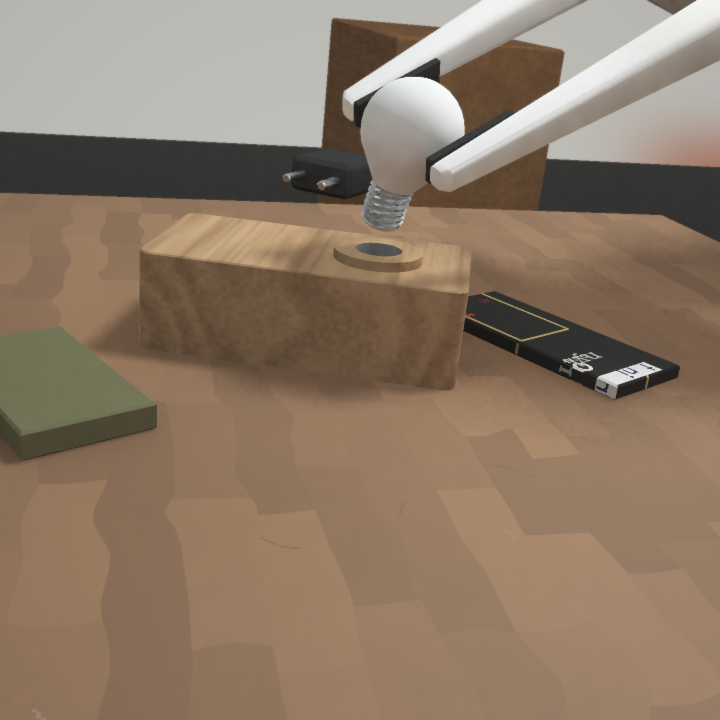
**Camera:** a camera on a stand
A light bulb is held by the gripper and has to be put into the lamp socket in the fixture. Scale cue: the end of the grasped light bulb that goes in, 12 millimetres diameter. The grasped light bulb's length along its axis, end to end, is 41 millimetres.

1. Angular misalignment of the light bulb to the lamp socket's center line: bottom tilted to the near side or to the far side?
far side
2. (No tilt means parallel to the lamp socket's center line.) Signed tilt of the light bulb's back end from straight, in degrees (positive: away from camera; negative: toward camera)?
-15.1°
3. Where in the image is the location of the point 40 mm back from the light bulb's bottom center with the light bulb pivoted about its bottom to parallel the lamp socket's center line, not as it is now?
(396, 69)
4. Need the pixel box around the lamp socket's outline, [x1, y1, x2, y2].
[355, 242, 402, 256]
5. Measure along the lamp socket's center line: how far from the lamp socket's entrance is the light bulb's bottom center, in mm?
8.2 mm
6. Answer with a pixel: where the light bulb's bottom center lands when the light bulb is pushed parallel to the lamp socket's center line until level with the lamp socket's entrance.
(377, 249)
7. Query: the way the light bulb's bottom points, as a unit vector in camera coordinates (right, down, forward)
[-0.28, 0.75, 0.59]
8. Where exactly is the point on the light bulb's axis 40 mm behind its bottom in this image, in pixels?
(428, 85)
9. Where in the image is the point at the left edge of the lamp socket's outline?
(355, 246)
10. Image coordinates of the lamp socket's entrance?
(378, 249)
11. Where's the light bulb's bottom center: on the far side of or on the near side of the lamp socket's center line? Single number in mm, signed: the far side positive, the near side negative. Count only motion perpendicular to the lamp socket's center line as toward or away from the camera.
-0.3
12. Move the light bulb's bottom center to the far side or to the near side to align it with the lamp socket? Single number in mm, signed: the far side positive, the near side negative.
0.3
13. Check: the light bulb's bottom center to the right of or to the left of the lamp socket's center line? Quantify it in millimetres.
left, 0.4 mm
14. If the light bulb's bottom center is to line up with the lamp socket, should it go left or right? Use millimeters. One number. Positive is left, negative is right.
-0.4
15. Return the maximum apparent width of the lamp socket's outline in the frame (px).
48 px
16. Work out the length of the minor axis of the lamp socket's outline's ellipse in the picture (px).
13 px
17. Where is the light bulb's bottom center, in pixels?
(380, 220)
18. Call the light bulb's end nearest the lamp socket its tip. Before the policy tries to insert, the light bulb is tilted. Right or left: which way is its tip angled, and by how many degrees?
Left, 12.0 degrees
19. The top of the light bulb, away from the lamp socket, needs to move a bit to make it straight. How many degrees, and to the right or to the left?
12.0° to the left
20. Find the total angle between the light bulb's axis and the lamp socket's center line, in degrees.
19.3°
